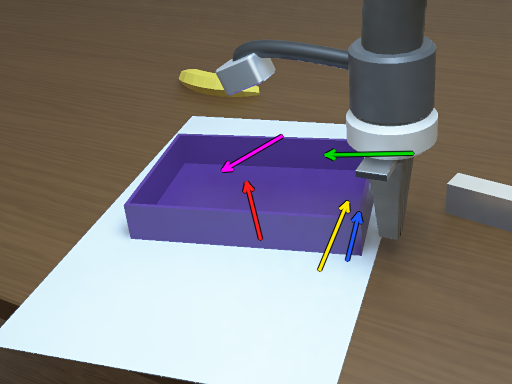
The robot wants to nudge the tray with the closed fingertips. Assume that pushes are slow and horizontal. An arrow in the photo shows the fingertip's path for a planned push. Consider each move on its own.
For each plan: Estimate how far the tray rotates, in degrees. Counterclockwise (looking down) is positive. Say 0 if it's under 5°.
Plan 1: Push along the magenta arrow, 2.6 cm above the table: 25
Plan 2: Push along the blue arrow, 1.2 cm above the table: 20
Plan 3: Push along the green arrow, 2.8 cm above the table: 10
